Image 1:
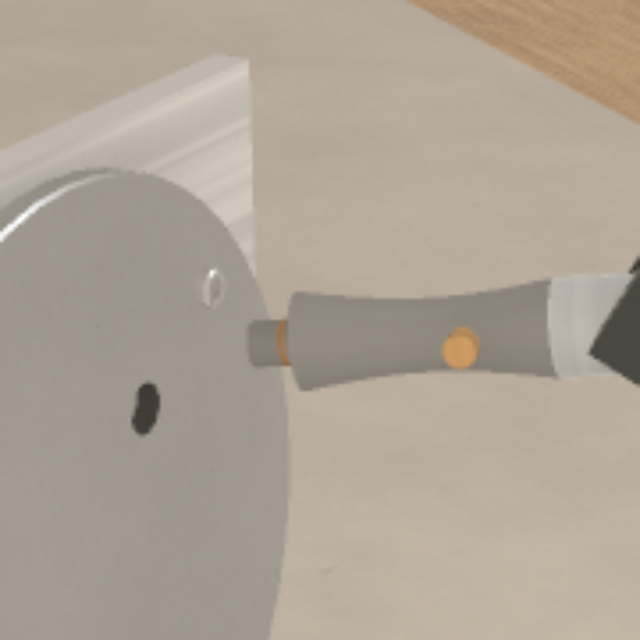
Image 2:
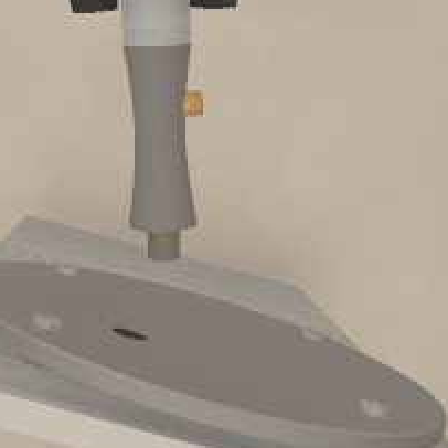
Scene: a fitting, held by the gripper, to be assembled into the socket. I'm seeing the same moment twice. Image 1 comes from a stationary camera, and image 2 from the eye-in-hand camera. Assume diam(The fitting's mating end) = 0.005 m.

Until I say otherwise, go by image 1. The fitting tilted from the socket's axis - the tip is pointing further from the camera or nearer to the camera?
nearer
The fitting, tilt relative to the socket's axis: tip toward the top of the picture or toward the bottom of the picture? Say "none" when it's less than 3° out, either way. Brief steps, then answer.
Tip at (252, 344)
30 mm back along its center line: (524, 329)
If it were straight, that would be at (501, 392)
The difference has a component of 67.0 px toward the top of the picture
At about 9.46 px/mm, that's 67.0 / 9.46 = 7.1 mm
Its back end leans asin(7.1 / 30) = 14° that way, so its tip points toward the bottom of the picture
Answer: down
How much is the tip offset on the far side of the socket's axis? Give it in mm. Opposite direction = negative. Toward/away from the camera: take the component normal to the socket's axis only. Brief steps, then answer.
Image 1: tip at (252, 344), socket at (145, 409)
Image 2: tip at (164, 257), socket at (129, 333)
Let g be the gap along the axis, d the offset away from image 1's camera, and s the offset downward in image 1
s ≈ -9.2 mm
In image 1 it looks 9.9 mm out along the axis: 0.87 g + 0.5 d + 0.01 s = 9.9
In image 2 it looks 2.3 mm across the axis (right is positive): -0.94 d + 0.35 s = 2.3
Solving: g = 14.9 mm, d = -5.9 mm
Answer: -5.9
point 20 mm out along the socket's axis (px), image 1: (303, 440)
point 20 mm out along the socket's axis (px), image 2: (159, 215)
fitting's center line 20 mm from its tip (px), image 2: (159, 130)
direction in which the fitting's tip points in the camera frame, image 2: [0.03, 1.00, 0.03]
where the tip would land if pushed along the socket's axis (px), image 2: (139, 352)
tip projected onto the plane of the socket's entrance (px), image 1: (133, 321)
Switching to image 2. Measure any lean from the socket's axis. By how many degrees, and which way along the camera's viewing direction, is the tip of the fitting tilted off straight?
9° away from the camera
